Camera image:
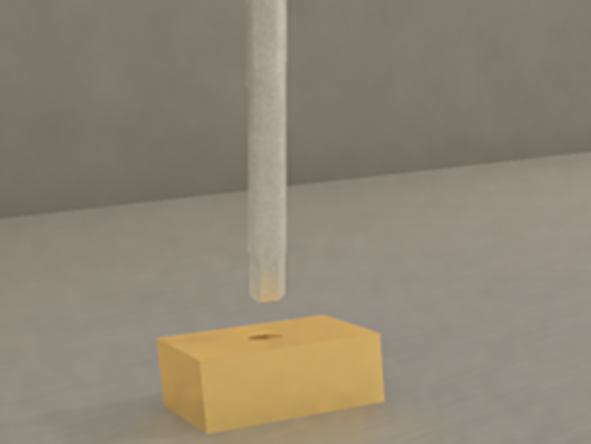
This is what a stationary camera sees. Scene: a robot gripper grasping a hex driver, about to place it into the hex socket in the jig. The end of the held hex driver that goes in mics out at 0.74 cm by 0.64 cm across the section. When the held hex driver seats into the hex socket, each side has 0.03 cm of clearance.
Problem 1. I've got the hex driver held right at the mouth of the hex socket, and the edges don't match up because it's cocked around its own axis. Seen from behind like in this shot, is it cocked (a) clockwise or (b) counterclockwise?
a
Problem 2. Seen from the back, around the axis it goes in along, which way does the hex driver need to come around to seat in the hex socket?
Counterclockwise
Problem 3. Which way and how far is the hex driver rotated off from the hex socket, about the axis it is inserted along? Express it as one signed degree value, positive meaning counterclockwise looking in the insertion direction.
-15°
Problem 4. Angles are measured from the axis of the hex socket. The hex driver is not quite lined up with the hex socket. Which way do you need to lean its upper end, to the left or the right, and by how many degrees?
To the left, 4°
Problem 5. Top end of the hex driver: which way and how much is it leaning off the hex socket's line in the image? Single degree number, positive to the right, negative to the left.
4°
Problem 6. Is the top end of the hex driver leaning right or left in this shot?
Right.
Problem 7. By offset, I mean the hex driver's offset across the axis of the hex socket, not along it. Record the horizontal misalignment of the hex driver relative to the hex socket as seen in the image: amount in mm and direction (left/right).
1 mm right
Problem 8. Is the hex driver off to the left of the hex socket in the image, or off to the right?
It's off to the right.
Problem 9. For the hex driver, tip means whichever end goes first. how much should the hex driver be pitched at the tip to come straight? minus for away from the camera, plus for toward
+14°
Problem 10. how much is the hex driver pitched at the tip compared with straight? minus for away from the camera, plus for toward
-14°
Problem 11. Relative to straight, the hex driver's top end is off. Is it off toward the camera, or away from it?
toward
